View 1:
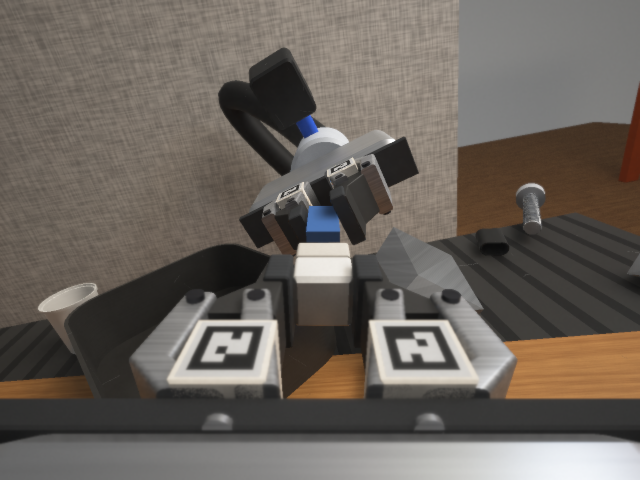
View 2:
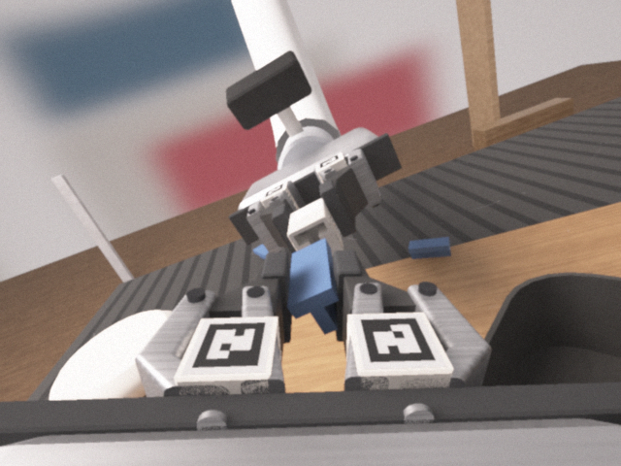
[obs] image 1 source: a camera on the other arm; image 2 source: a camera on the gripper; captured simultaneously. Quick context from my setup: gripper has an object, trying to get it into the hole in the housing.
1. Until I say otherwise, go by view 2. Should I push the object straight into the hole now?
Yes. It's lined up and straight, so guide it straight in.
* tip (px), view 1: [323, 247]
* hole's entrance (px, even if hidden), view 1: [323, 264]
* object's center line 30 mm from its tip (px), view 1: [323, 221]
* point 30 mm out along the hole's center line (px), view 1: [323, 233]
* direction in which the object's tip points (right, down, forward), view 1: [0.00, 0.42, -0.91]
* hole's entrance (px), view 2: [316, 242]
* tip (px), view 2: [317, 260]
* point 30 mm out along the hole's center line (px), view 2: [318, 279]
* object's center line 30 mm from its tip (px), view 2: [319, 307]
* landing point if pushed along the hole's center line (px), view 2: [316, 243]
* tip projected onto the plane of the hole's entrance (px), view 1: [323, 264]
